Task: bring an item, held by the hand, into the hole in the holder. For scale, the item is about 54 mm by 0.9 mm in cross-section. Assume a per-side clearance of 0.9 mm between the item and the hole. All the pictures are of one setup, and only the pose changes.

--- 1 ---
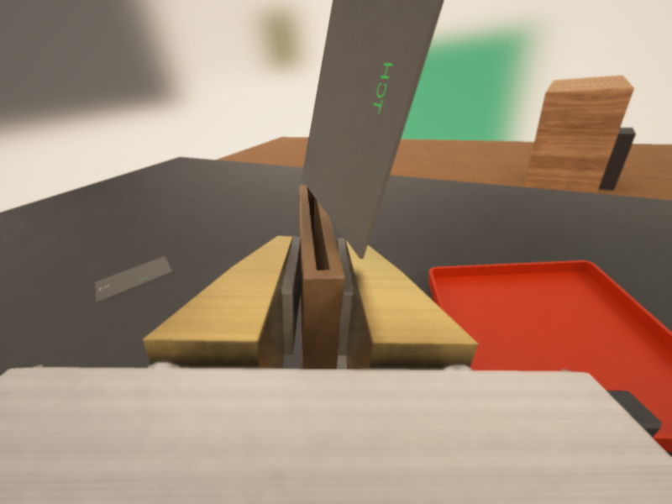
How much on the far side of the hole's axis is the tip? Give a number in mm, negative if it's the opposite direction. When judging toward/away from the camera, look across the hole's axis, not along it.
+1.7

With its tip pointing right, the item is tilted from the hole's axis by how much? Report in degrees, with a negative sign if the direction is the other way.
-10

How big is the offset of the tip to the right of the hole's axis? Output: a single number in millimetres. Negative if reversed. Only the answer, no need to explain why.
+2.6
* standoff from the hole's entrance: 1.6 mm

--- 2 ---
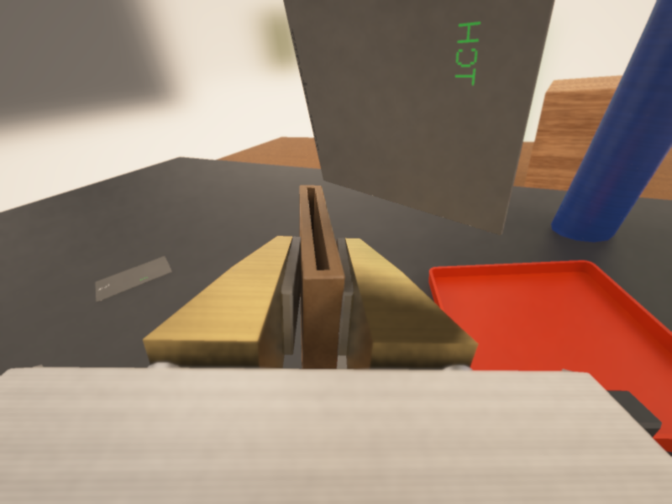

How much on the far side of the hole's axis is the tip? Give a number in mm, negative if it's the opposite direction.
-2.4

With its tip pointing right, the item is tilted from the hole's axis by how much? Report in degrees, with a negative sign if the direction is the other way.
+12

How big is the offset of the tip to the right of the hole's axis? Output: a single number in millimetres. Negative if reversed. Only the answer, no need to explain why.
+21.2
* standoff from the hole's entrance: 7.1 mm

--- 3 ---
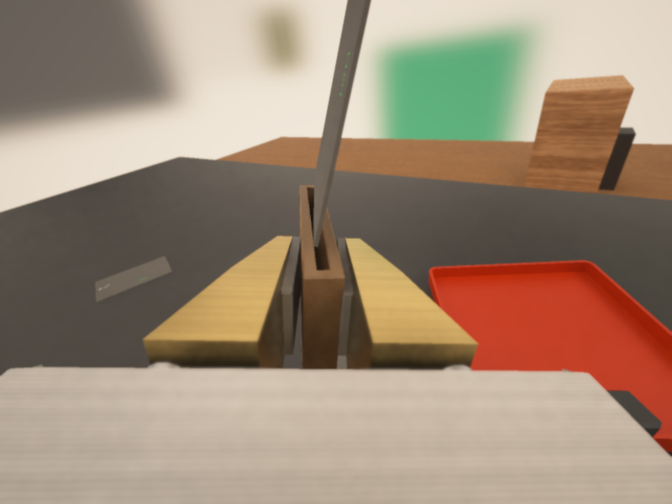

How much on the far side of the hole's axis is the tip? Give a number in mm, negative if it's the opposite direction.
+4.3

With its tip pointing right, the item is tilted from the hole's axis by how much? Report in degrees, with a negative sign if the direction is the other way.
-9

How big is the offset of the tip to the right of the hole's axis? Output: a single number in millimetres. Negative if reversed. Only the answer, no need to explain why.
-0.1
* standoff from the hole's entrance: 2.2 mm

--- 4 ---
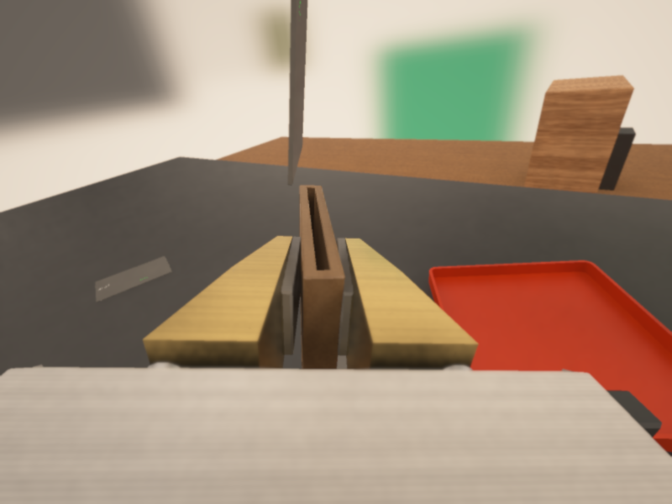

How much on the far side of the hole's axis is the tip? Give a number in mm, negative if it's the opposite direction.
+5.9

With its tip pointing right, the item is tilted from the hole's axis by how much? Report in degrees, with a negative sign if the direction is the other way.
-2

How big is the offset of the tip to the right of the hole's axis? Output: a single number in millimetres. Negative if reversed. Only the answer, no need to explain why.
-5.2
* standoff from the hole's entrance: 14.1 mm

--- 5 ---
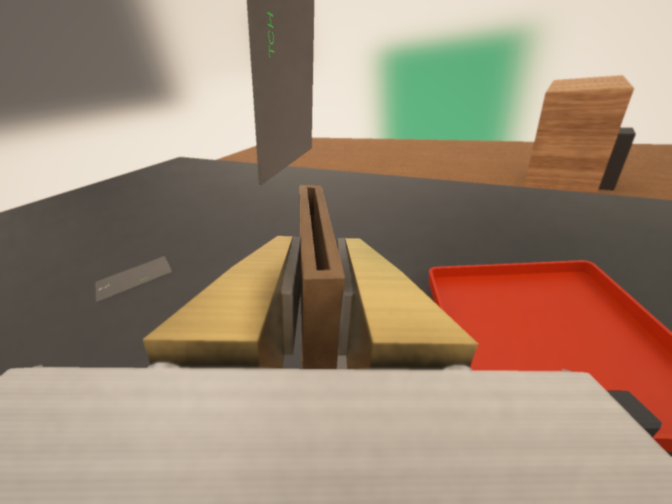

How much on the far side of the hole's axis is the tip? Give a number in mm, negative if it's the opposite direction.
+23.2

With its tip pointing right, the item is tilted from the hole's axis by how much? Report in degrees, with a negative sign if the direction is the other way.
0

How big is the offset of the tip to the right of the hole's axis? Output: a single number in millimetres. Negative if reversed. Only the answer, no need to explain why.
-7.3
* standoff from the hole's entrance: 9.7 mm

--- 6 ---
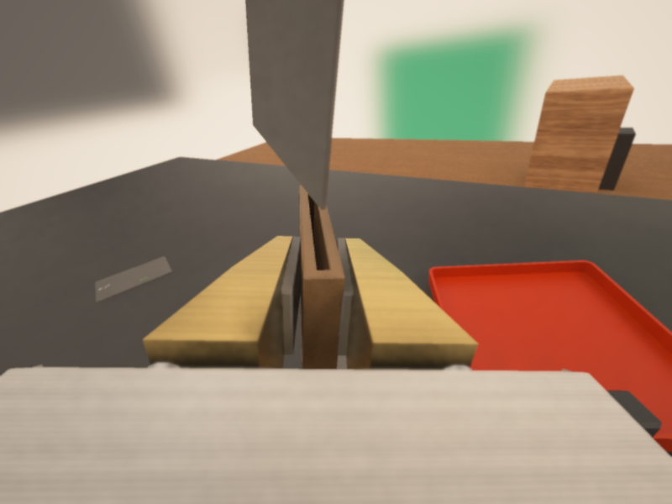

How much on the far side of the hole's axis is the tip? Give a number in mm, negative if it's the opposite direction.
-6.0

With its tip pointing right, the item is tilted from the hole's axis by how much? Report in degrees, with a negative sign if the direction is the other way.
-2

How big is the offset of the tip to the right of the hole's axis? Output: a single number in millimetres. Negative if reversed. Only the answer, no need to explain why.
-9.2
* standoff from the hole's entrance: 17.6 mm

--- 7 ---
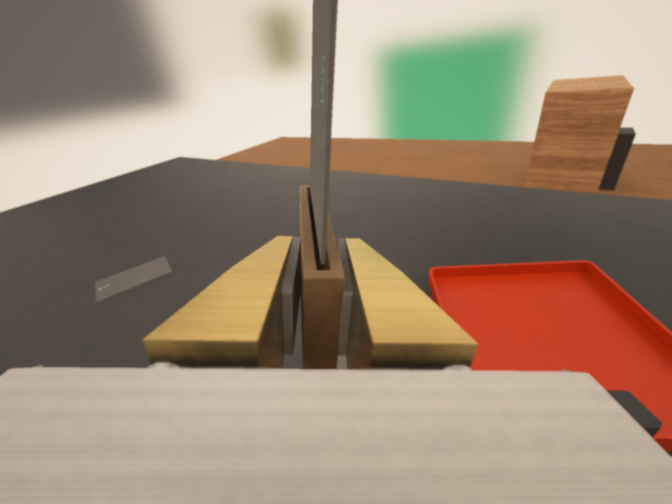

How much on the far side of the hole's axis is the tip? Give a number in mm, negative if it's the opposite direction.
0.0

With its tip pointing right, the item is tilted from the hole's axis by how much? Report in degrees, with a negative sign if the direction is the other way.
0

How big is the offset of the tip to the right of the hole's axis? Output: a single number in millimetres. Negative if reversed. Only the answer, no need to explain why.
0.0
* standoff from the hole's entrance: 0.6 mm

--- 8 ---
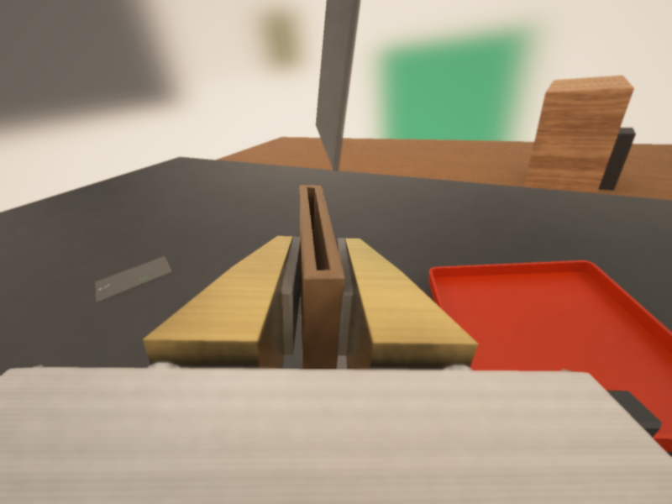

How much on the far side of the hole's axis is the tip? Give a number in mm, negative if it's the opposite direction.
-9.8

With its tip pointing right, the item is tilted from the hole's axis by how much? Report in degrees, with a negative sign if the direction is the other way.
-4

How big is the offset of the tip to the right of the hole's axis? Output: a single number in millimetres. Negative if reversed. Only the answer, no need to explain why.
+1.3
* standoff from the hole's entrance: 22.2 mm
